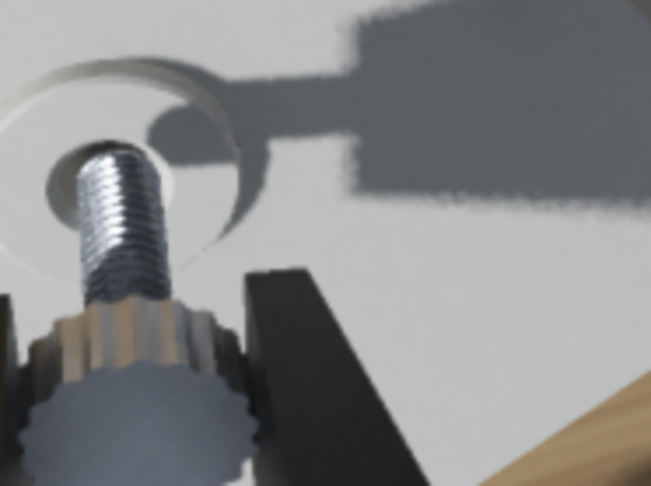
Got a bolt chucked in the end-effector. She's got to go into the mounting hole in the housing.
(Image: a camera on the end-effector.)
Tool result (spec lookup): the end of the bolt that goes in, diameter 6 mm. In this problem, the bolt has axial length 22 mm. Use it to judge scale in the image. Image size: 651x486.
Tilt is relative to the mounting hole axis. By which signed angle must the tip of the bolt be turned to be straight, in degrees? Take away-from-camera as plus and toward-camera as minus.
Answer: +4°

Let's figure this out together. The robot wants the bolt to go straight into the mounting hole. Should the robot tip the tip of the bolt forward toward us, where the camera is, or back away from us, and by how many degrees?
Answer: Back away from us, 4 degrees.

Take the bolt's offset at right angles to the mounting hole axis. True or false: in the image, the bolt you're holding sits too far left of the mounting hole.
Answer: False

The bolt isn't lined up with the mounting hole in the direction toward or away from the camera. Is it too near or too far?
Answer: Too near
